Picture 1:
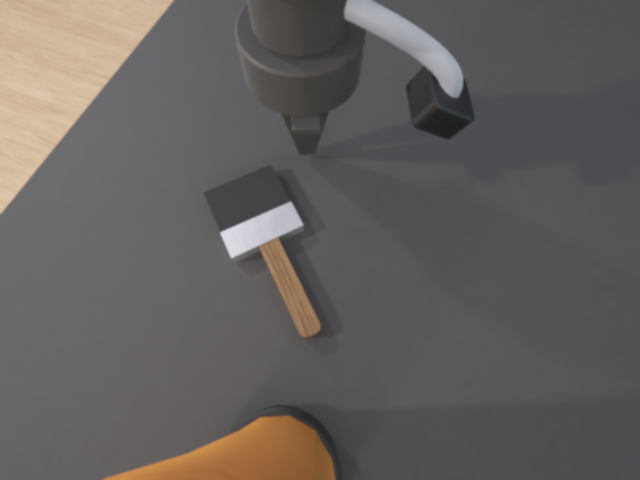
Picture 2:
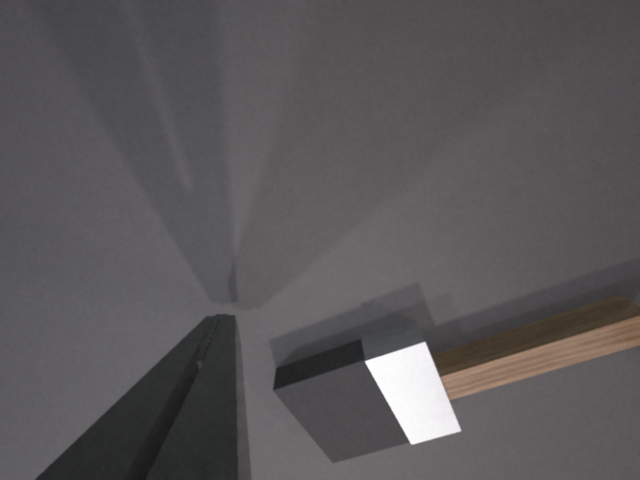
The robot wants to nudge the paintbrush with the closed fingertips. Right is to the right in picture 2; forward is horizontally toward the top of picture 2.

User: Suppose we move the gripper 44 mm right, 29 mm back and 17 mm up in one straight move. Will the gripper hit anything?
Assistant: No
